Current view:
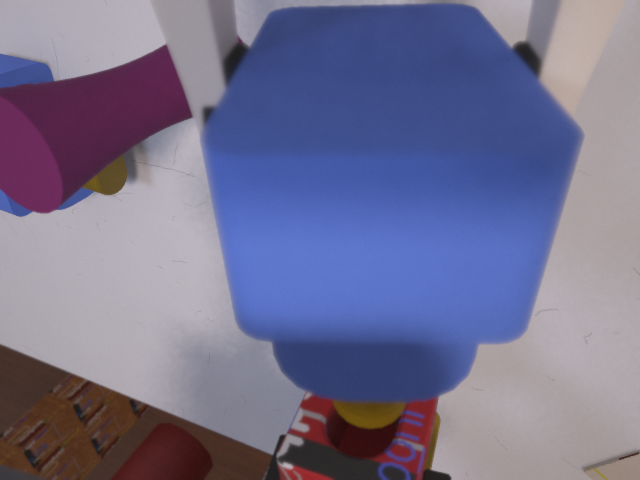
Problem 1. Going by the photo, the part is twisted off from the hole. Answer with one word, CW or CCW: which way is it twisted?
CCW
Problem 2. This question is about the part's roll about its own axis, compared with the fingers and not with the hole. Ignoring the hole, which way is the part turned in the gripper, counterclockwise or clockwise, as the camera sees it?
It's turned counterclockwise in the gripper.
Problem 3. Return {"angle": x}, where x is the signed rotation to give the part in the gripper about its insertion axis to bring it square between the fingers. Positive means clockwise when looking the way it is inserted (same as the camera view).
{"angle": 3}
